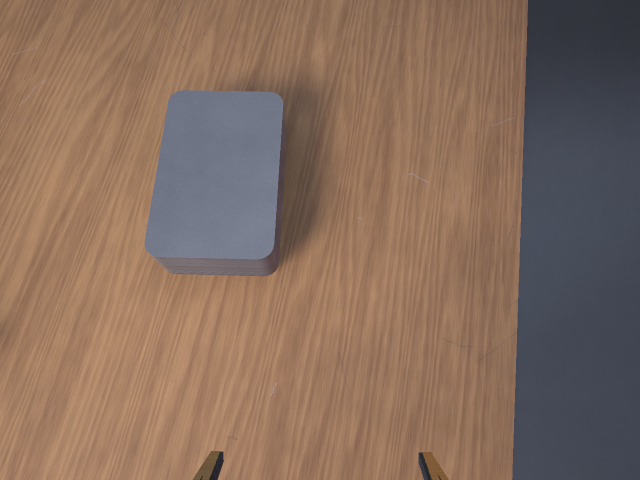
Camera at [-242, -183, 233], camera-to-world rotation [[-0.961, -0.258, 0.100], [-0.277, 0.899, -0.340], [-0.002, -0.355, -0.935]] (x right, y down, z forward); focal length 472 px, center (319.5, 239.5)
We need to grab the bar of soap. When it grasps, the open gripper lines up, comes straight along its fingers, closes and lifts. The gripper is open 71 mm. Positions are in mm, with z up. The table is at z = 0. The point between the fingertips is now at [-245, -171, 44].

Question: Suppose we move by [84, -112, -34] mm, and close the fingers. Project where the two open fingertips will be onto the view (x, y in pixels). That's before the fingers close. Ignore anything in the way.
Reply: [160, 181] and [294, 182]

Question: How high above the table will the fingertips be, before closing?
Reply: 10 mm

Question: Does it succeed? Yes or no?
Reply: Yes

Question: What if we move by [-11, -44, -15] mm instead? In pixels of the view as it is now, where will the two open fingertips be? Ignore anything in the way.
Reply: [291, 352] and [459, 353]

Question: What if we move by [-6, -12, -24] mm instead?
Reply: [257, 425] and [426, 426]

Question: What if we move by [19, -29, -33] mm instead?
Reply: [219, 370] and [375, 370]

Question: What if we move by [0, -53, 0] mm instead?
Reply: [269, 318] and [445, 319]
